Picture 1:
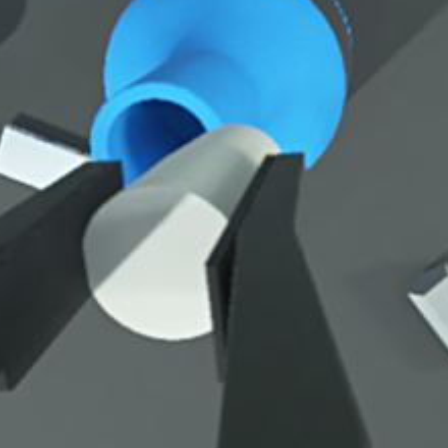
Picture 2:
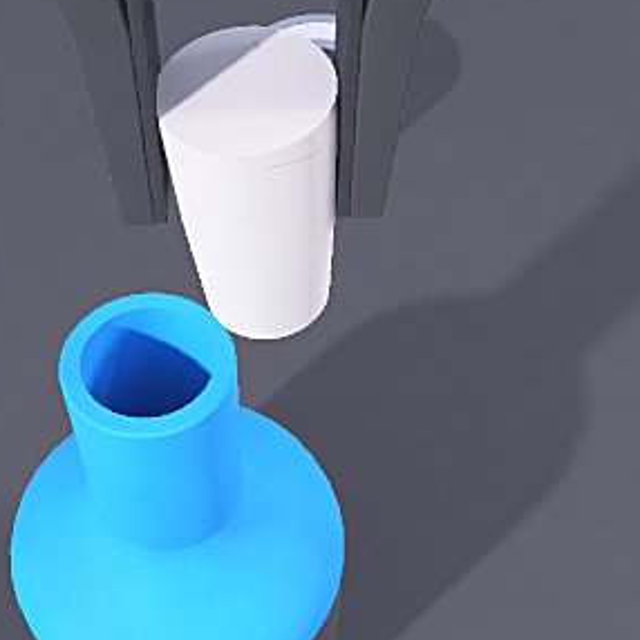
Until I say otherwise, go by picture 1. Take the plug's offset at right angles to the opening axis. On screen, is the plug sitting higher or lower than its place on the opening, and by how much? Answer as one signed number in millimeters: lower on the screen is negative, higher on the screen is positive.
+0.9 mm
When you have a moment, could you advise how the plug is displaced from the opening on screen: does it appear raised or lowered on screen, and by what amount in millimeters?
Raised, 0.9 mm
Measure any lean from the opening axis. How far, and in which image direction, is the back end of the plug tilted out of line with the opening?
3° to the left
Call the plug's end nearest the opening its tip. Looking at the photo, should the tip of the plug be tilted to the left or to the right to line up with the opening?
To the left.
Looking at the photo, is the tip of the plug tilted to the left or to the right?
To the right.
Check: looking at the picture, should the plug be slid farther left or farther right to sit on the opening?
Farther left
